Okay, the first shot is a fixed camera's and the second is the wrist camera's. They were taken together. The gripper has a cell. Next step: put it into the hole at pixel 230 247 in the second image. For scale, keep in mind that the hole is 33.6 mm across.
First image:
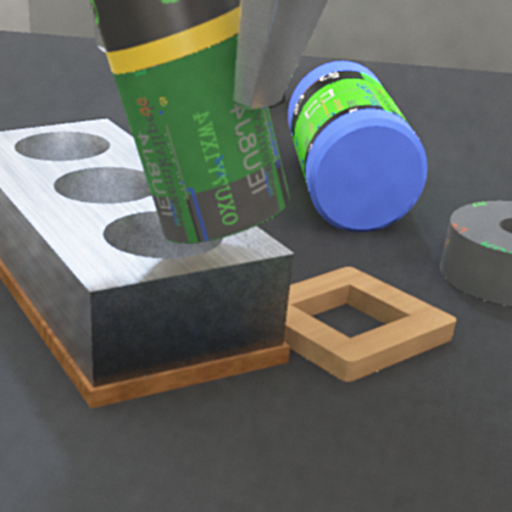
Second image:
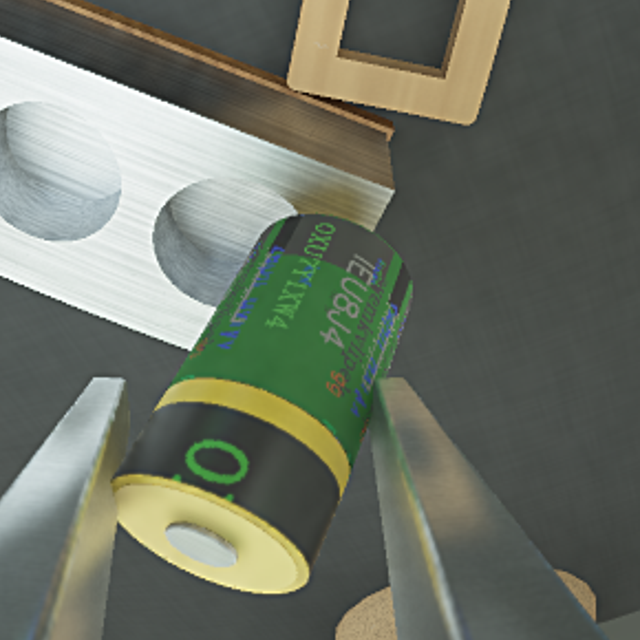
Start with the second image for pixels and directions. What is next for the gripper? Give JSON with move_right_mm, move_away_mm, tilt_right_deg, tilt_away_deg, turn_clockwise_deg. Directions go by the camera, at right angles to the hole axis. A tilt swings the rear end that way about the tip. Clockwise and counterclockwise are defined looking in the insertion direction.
{"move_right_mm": -21.2, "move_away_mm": 2.7, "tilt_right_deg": 16, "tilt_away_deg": -11, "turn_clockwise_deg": 0}
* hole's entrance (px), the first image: [163, 233]
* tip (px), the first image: [226, 216]
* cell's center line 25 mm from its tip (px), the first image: [199, 119]
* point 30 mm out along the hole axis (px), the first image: [165, 122]
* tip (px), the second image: [331, 278]
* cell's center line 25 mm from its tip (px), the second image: [287, 371]
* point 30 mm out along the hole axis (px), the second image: [209, 337]
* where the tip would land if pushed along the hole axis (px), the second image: [332, 248]
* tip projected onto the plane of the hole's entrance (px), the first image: [223, 255]
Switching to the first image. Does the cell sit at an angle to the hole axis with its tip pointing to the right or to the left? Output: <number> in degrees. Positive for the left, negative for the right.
-19
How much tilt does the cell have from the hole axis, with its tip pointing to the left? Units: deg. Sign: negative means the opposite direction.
-19
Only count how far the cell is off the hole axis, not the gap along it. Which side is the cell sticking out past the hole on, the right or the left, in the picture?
right
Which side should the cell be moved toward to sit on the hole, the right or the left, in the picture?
left
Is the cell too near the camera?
Yes
